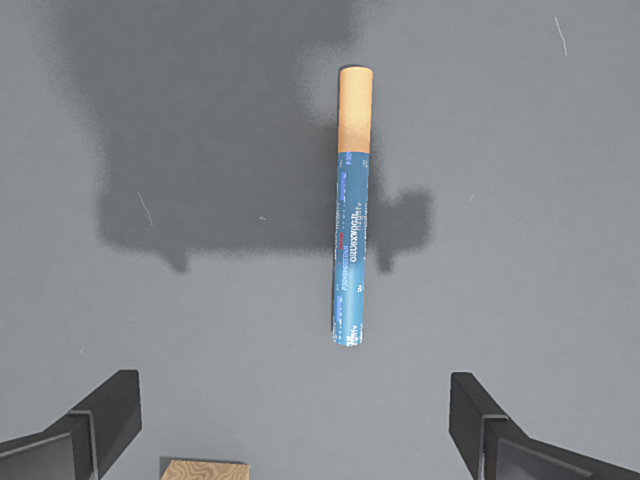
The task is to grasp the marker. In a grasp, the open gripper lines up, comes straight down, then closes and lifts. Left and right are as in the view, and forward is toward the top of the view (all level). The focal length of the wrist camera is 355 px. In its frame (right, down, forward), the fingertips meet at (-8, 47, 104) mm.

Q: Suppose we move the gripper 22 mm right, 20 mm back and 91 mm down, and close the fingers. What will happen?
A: It's held firmly, and lifts cleanly.

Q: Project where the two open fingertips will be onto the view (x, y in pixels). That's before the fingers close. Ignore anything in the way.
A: (267, 342) and (431, 343)

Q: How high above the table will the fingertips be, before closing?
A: 7 mm

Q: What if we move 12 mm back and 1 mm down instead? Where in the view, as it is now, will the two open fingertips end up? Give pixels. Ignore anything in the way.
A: (145, 434) and (446, 438)

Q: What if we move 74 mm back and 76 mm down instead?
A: (223, 452) and (394, 454)

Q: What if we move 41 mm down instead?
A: (193, 344) and (414, 345)

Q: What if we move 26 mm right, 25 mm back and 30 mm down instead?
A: (251, 418) and (487, 420)
